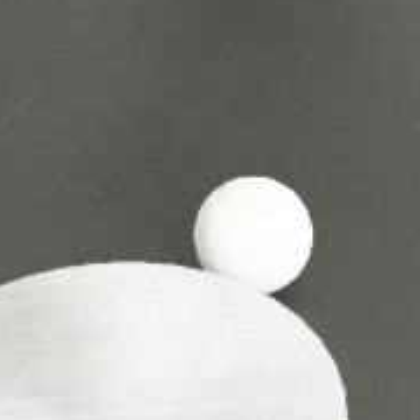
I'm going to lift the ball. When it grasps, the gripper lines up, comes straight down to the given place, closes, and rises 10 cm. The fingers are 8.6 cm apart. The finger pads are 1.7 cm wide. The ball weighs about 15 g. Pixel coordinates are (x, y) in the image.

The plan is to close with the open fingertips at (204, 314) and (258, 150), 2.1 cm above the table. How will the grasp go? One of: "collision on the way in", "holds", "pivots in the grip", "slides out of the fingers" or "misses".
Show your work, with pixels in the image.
Way in: clear.
The fingers overlap it by 1.5 cm from their tips.
Width at the pads: 3.4 cm
Once gripped, the pads press on it about 10° from head-on.
Weight: about 15 g
Center of mass: (253, 236), 0.6 cm horizontally from the middle of where it's gripped
The pads can hold that.
Answer: holds
